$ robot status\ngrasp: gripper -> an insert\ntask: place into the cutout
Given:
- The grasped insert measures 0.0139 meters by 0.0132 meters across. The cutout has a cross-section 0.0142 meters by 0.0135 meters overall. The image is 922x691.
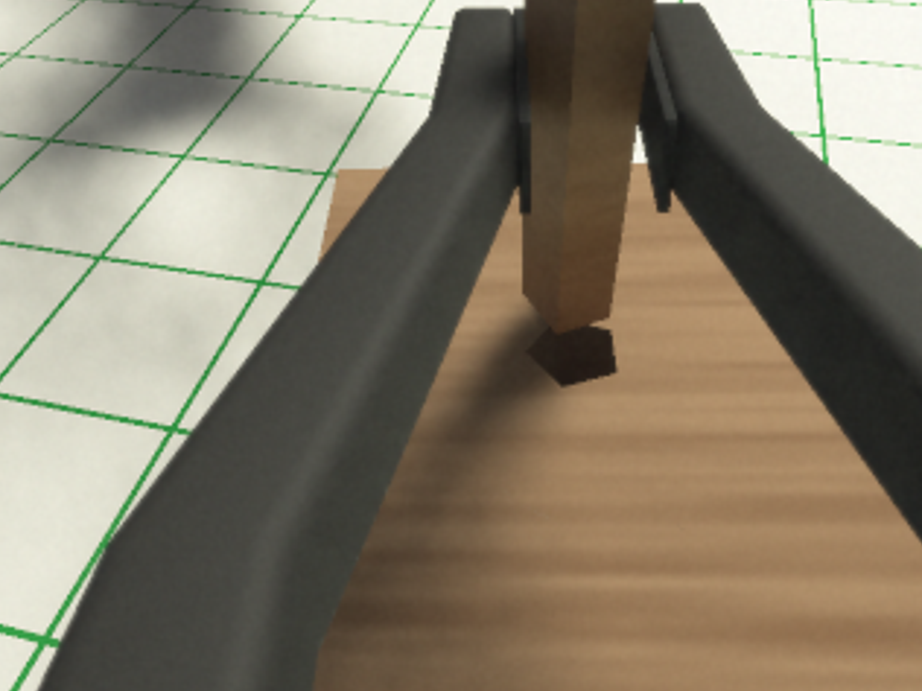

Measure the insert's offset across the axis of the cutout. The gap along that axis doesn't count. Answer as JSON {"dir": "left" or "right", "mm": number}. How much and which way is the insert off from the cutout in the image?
{"dir": "left", "mm": 1.0}

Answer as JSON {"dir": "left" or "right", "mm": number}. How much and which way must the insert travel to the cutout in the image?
{"dir": "right", "mm": 1.0}

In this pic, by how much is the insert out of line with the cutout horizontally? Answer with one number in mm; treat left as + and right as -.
+1.0 mm

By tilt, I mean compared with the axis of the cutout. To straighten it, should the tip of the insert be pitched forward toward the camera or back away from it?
The tip should be pitched forward toward the camera.

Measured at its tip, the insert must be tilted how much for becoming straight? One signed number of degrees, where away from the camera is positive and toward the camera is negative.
-18°

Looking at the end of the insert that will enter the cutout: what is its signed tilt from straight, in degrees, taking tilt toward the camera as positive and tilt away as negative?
-18°

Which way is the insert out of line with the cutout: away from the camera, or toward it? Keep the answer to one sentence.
It is out of line away from the camera.

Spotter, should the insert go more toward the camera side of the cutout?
Yes

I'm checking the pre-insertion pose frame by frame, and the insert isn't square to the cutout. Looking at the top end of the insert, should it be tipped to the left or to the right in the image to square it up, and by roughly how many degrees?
To the left, about 2°
